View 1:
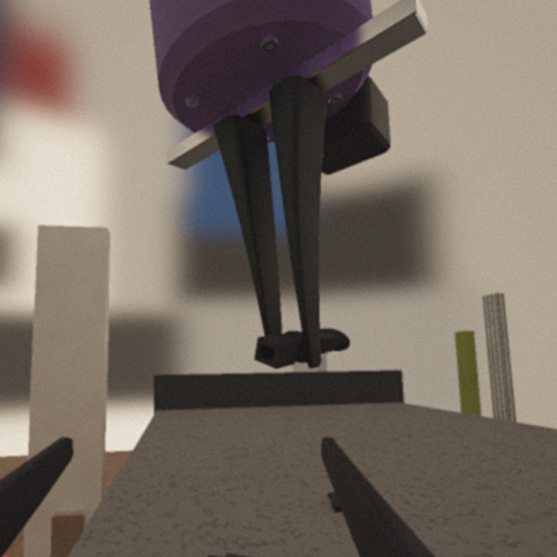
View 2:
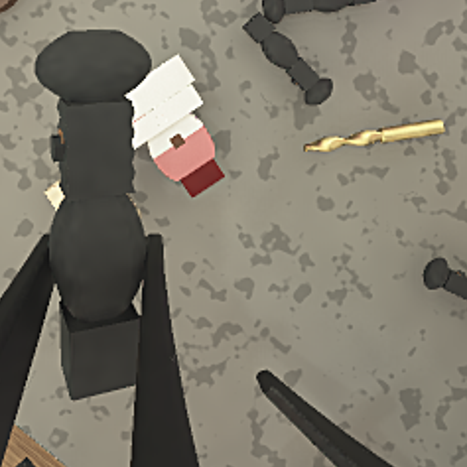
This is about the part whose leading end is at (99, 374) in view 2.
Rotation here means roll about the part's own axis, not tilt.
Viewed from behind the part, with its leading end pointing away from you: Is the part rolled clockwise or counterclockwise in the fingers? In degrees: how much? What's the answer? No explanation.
Counterclockwise, 19.8°

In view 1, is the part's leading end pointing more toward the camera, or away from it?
Toward
